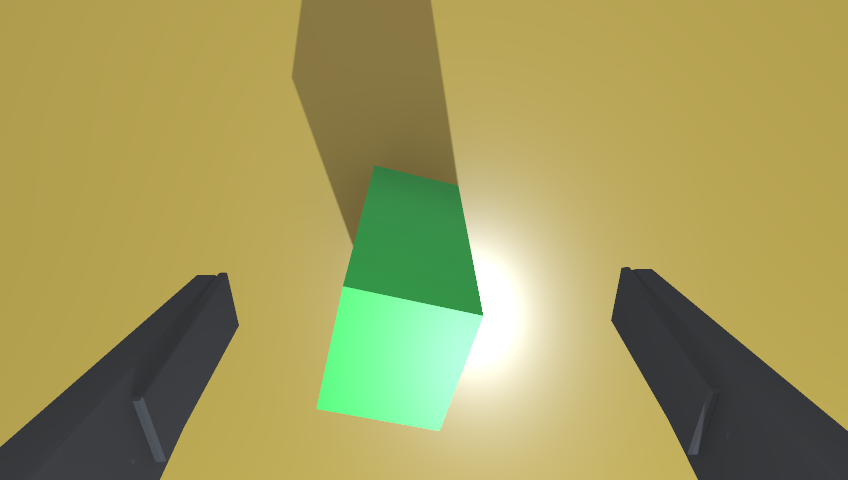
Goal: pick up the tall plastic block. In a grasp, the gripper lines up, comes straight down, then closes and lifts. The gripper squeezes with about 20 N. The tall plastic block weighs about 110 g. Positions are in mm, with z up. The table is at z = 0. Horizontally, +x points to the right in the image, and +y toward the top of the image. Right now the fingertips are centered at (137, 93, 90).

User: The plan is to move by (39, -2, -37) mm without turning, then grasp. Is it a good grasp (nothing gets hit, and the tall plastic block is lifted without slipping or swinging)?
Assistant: No.
